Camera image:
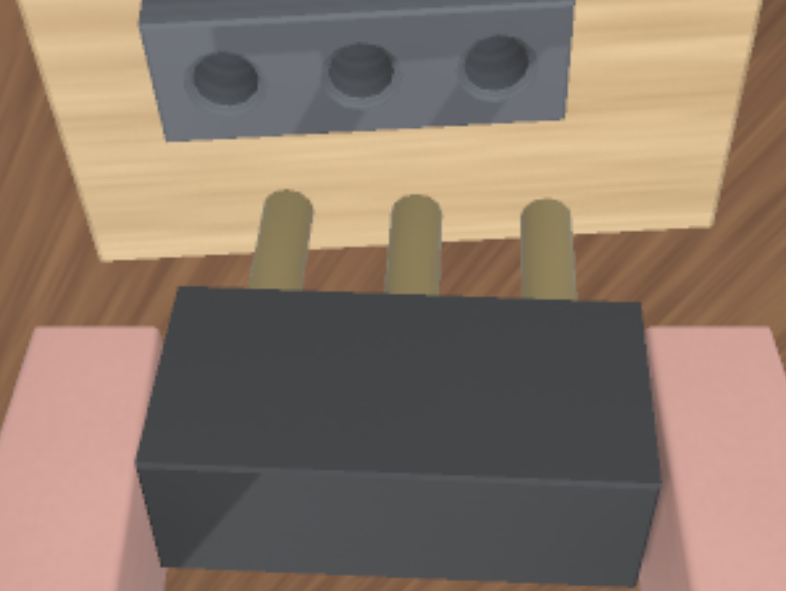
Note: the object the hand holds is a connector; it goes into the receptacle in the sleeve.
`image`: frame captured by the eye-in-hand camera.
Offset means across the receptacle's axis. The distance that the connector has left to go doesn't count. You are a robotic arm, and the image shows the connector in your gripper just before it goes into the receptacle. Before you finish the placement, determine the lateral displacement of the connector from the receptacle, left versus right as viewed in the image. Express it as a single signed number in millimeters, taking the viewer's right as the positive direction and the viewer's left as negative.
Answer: +4.3 mm
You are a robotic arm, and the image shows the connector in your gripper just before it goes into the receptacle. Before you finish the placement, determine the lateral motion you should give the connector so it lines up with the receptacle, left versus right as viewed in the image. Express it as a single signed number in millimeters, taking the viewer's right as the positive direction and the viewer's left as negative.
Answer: -4.3 mm
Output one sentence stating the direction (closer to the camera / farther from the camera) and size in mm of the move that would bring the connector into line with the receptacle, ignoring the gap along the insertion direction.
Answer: Move it 12.2 mm closer to the camera.
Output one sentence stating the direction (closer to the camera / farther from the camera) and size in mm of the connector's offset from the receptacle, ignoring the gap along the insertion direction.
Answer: The connector is 12.2 mm farther from the camera.
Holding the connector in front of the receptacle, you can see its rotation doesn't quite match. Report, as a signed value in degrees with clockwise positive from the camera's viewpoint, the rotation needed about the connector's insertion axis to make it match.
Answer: -2 degrees
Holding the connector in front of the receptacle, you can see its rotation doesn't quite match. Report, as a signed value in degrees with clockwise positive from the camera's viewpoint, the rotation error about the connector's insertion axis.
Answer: +2 degrees
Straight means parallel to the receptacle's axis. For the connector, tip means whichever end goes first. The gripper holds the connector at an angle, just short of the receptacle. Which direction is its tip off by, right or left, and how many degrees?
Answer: Right, 5 degrees
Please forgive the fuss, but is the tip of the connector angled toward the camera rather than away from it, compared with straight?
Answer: No
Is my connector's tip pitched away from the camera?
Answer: Yes.
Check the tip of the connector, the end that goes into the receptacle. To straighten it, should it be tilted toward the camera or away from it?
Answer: Toward the camera
